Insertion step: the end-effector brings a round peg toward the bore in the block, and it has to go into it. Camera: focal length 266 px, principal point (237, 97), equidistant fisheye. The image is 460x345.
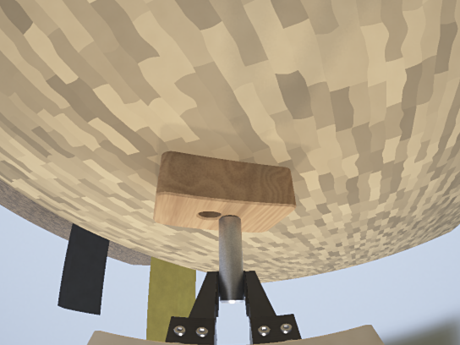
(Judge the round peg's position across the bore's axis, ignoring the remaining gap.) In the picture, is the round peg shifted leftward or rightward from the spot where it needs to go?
It's shifted rightward.

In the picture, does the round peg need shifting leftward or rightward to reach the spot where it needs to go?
It needs shifting leftward.

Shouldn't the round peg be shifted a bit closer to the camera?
Yes

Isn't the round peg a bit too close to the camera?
No
